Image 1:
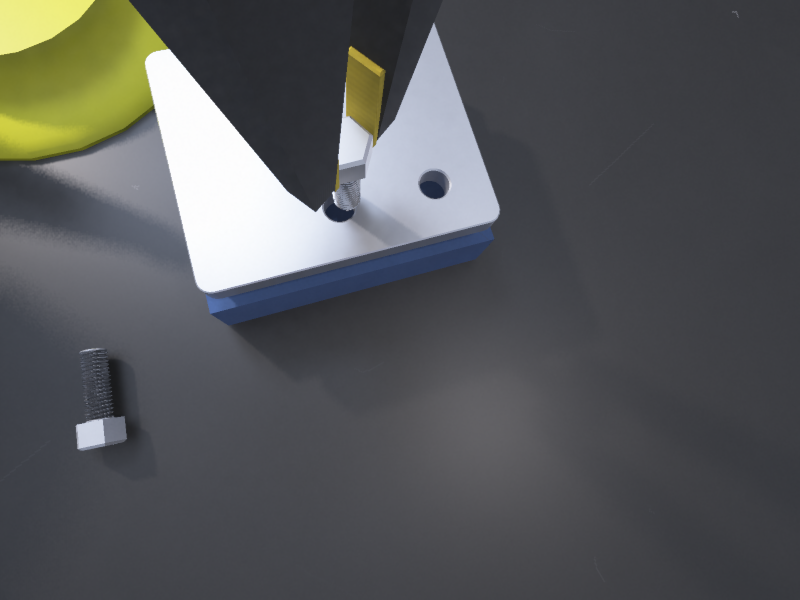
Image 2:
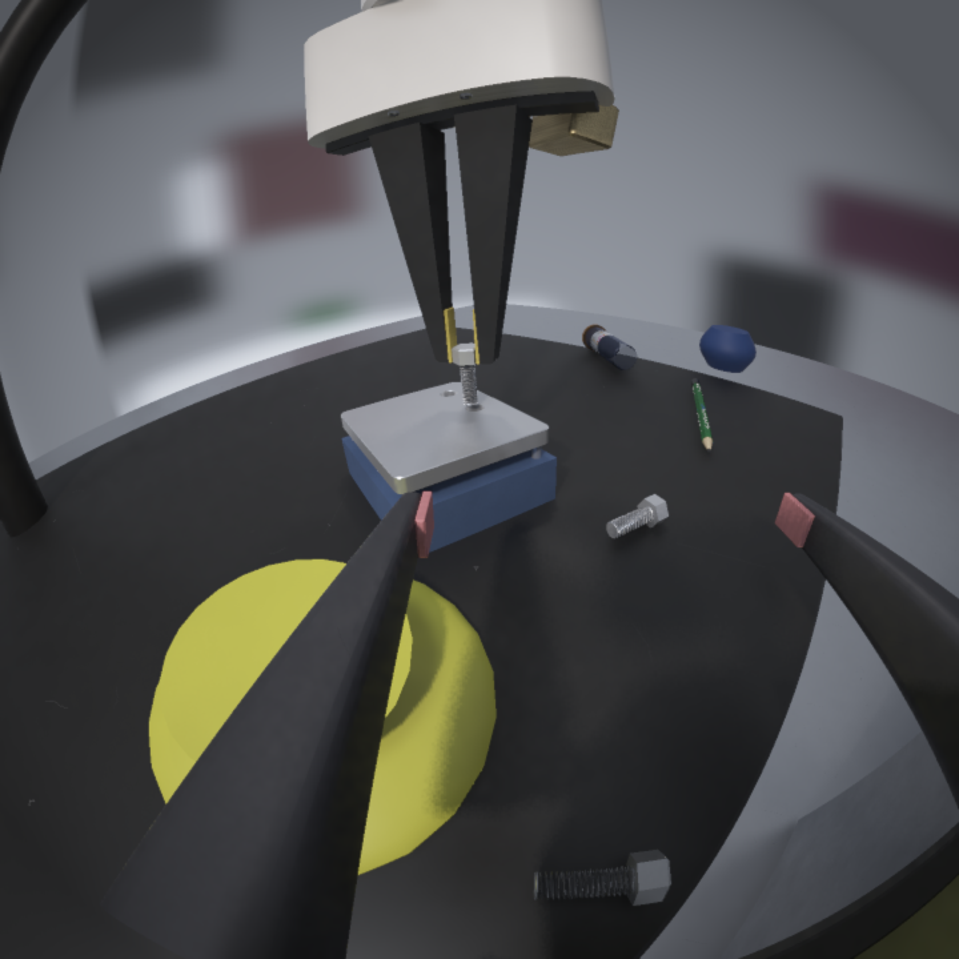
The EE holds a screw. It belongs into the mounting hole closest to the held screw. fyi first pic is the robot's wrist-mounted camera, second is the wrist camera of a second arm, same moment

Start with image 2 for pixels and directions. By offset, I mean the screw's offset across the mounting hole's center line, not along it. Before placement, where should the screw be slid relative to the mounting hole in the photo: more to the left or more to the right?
It should be slid more to the right.
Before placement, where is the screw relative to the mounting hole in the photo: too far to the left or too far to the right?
It's too far to the left.
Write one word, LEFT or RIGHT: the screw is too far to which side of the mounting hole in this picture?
LEFT
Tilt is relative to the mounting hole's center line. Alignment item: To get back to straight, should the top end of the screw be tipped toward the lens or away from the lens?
The top end should be tipped 2° away from the lens.
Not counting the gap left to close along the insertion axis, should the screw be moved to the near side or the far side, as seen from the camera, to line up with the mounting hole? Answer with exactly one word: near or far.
near
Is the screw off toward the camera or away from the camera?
away from the camera
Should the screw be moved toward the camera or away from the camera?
toward the camera
